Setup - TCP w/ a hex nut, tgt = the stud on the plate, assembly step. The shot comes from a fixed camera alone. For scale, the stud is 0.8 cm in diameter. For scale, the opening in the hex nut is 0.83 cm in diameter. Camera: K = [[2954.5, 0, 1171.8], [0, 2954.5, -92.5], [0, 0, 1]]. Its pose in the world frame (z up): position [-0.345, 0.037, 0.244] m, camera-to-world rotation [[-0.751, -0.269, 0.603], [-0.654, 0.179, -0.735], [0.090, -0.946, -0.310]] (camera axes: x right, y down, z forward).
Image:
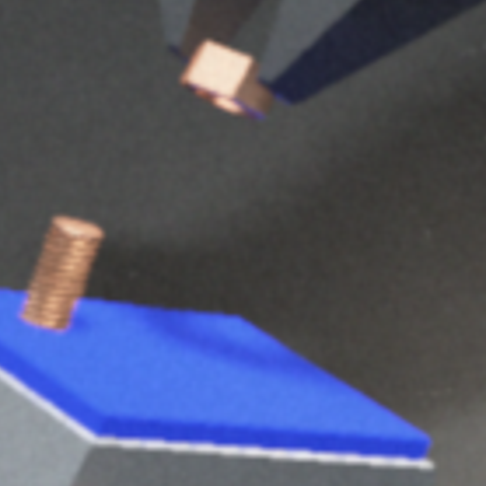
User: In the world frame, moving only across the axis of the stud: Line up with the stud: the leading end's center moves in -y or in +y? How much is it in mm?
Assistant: 7.5 mm +y
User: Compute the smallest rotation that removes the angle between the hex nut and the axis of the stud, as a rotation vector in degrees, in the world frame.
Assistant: [-16, -7, -3]
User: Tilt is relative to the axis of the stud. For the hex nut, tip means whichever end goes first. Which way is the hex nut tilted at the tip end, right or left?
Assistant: Left
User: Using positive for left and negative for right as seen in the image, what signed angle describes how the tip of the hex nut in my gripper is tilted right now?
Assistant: 7.6°
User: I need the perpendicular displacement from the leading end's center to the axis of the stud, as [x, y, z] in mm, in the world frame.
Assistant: [12.3, 7.5, 3.2]
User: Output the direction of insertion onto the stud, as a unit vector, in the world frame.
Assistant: [0.00, 0.39, -0.92]
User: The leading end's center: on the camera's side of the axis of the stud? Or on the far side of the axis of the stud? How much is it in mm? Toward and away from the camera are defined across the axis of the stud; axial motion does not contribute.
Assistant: Can't tell exactly from this view: probably between 11.0 mm to the camera's side and 0.0 mm. I'd look again from closer, or from another side.
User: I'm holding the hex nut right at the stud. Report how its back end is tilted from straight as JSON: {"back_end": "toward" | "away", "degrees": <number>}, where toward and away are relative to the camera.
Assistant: {"back_end": "away", "degrees": 15.8}
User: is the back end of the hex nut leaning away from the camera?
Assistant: yes
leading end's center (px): (222, 101)
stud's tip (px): (77, 226)
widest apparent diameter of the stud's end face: 52 px
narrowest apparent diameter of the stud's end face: 11 px
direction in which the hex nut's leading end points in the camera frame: [-0.37, 0.88, -0.30]
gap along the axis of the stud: 25.8 mm
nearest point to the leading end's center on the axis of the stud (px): (134, 69)
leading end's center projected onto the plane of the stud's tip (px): (165, 259)
